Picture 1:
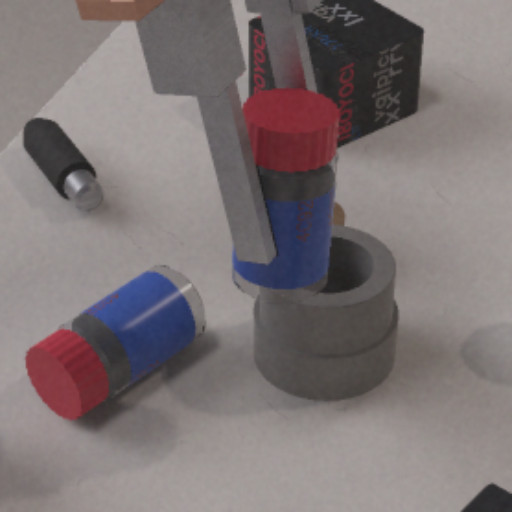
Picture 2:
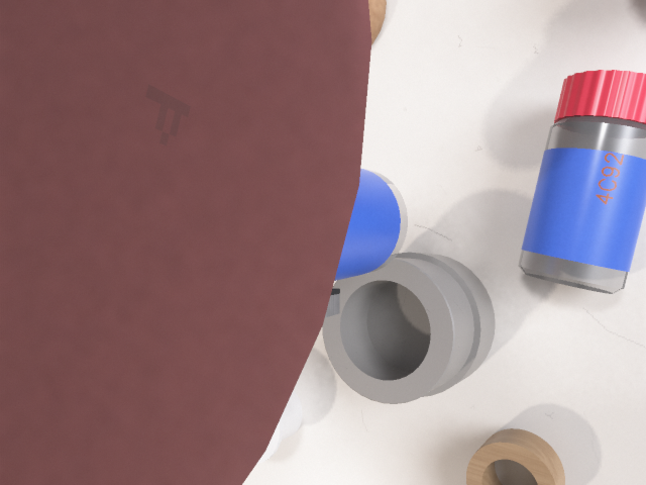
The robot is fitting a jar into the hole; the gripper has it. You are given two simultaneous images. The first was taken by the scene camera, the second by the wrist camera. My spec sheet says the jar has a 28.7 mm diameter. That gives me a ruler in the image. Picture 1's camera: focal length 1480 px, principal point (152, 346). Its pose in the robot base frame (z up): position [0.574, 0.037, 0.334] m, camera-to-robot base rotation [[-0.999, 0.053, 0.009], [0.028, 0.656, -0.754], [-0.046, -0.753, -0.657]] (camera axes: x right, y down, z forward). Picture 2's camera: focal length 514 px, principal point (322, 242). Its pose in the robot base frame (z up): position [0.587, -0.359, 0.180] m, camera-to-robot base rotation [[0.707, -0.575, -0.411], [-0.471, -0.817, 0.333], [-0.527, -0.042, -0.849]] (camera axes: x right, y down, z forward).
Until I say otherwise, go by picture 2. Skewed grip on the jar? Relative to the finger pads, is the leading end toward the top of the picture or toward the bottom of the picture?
Up
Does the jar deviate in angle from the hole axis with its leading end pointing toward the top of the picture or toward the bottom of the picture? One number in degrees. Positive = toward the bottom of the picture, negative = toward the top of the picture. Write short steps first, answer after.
Leading end at (362, 221)
10 mm back along its center line: (344, 222)
If it were straight, that would be at (344, 218)
The difference has a component of 3.6 px toward the bottom of the picture
At about 3.8 px/mm, that's 3.6 / 3.8 = 0.9 mm
Its tail end leans asin(0.9 / 10) = 5° that way, so its leading end points toward the top of the picture
Answer: -5
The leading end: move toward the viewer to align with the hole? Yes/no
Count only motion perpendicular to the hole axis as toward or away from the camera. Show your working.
Picture 2: leading end at (362, 221), hole at (383, 330)
Picture 1: leading end at (278, 281), hole at (327, 264)
Let g be the gap along the axis, d the offset away from picture 2's camera, and s the offset downward in picture 2
s ≈ -31.5 mm
In picture 2 it looks -1.8 mm out along the axis: 0.44 g + 0.88 d + 0.2 s = -1.8
In picture 1 it looks -5.6 mm out along the axis: 0.79 g - 0.24 d + 0.57 s = -5.6
Solving: g = 14.9 mm, d = -2.3 mm
Answer: No
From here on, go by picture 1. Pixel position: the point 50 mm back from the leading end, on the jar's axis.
(289, 134)
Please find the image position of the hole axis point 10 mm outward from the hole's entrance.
(328, 239)
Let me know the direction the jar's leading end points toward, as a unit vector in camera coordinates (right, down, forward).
[-0.01, 0.80, 0.60]
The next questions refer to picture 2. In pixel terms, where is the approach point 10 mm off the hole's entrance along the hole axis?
(368, 333)
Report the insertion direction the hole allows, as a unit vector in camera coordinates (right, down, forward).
[0.53, 0.04, 0.85]
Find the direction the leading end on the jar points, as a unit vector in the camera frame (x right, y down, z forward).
[0.53, -0.05, 0.85]
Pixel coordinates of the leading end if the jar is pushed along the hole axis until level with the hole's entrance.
(385, 225)
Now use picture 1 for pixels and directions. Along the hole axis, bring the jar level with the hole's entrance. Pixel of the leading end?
(278, 318)
